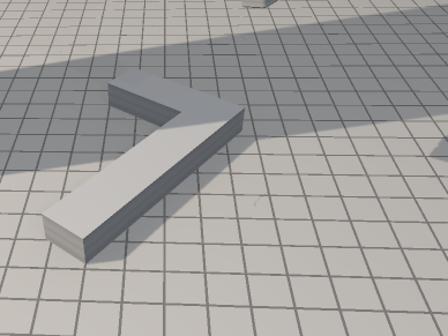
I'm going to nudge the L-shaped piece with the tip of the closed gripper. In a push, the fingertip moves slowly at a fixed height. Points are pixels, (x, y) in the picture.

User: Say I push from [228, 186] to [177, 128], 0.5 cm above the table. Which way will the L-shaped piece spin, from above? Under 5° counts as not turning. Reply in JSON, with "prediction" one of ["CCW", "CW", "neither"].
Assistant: {"prediction": "CCW"}
